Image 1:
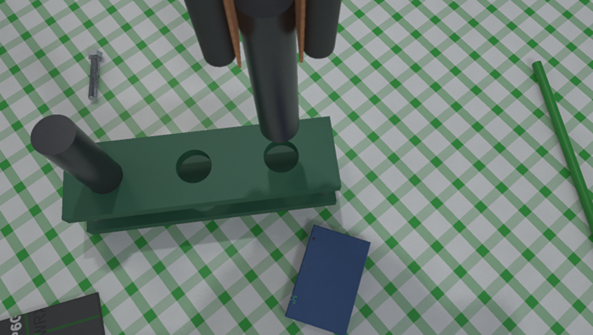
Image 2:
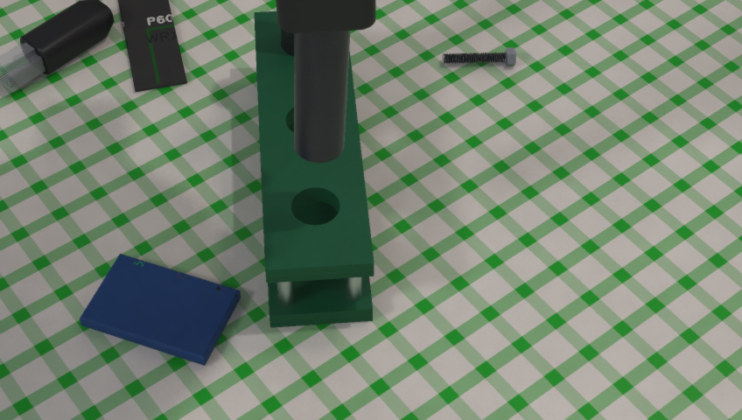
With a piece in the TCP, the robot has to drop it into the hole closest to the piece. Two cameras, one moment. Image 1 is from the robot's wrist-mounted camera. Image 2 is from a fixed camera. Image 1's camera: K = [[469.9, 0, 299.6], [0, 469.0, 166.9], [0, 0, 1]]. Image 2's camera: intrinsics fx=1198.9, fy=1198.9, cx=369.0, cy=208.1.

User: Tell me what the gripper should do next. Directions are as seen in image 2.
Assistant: Swing the piece's upper end 2° left, pivoting on its lower end. Move the piece 0.2 cm left. Then slide it straight in.
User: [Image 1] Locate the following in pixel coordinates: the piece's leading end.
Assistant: (279, 124)
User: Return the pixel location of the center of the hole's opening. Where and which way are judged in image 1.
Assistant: (281, 156)
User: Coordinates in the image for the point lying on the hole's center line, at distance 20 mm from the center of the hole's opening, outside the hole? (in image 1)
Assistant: (279, 137)
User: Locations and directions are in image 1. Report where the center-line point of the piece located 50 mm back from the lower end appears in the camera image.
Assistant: (269, 38)
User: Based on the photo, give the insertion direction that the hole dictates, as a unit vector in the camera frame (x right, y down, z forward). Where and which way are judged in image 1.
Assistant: [-0.01, 0.33, 0.94]
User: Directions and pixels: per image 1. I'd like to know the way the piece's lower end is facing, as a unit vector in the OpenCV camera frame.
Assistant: [0.01, 0.37, 0.93]
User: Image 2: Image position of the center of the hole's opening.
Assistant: (315, 206)
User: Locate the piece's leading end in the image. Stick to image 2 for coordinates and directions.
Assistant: (319, 144)
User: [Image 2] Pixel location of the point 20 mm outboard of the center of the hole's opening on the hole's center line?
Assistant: (314, 162)
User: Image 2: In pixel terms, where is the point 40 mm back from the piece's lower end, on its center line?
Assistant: (322, 37)
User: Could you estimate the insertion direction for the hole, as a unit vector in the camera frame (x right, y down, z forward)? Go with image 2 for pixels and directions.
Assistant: [-0.01, 0.63, 0.77]
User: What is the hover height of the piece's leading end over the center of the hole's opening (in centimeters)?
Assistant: 2.8 cm
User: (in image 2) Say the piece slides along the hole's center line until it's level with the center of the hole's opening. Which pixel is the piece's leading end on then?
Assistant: (320, 206)
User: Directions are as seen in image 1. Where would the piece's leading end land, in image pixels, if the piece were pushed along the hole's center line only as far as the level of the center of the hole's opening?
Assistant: (281, 152)
